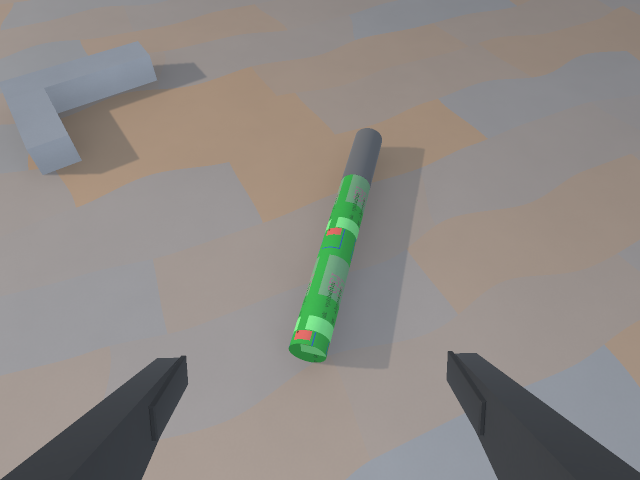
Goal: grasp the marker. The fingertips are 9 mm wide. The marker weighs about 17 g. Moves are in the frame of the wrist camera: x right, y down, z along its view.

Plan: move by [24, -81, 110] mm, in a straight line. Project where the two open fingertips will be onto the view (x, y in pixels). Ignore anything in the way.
[296, 152] and [435, 150]

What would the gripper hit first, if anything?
Nothing
